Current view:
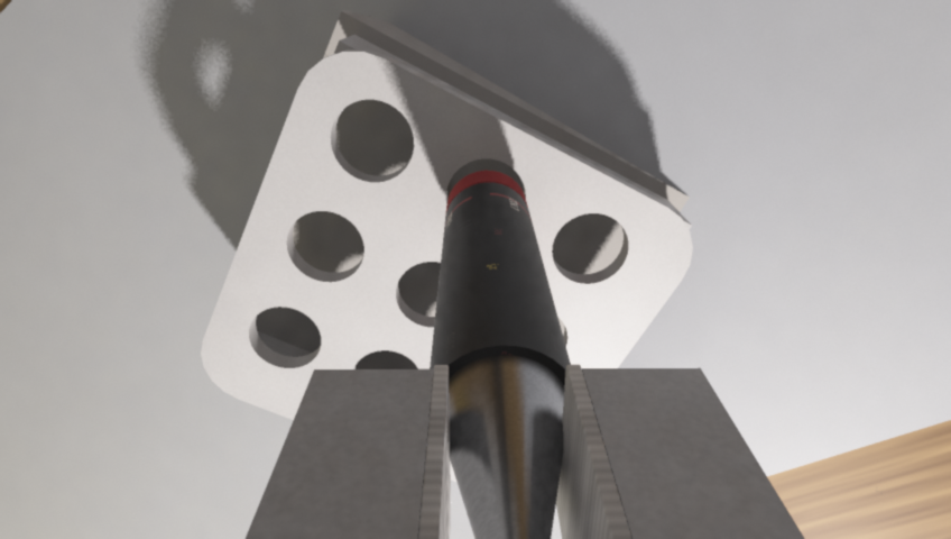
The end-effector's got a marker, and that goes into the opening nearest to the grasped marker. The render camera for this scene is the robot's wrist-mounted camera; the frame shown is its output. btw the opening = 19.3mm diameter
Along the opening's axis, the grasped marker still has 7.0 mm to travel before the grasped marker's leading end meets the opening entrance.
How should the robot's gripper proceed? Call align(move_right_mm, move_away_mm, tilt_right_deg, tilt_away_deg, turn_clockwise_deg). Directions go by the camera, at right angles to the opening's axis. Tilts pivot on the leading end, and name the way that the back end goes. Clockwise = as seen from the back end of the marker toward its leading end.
align(0.0, -0.2, 0, 0, 0)

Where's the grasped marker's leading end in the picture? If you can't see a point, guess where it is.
x=486, y=208

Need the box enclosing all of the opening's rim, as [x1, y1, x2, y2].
[446, 158, 525, 235]

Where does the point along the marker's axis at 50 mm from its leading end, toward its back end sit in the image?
x=495, y=314

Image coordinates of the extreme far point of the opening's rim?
x=488, y=235

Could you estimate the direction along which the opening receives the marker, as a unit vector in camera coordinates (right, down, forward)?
[-0.01, -0.42, 0.91]

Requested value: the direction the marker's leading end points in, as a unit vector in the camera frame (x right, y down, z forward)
[-0.01, -0.42, 0.91]

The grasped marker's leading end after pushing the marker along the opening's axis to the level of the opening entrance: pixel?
x=485, y=198

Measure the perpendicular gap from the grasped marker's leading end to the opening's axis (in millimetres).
0 mm
